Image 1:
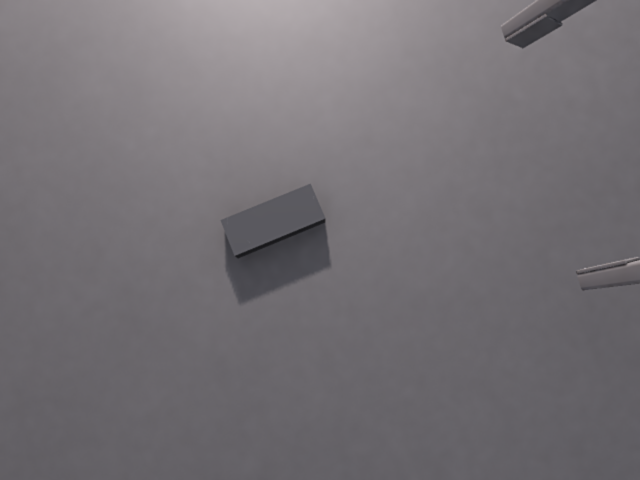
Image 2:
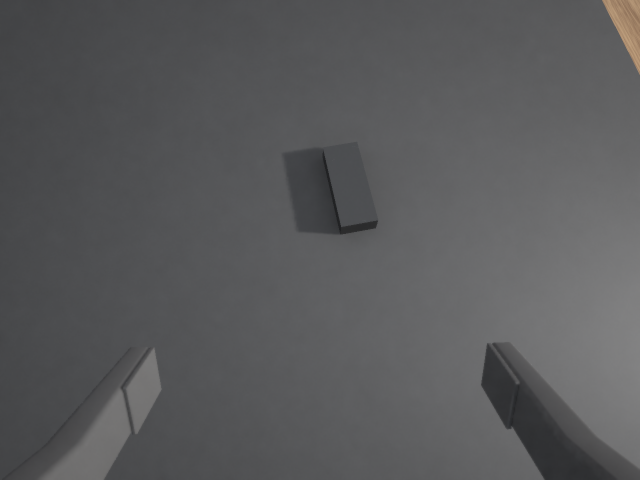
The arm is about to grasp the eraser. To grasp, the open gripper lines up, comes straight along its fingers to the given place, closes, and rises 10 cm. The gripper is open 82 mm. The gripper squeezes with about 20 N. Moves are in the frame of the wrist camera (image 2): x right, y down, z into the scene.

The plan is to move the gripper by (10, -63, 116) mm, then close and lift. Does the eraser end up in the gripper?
Yes
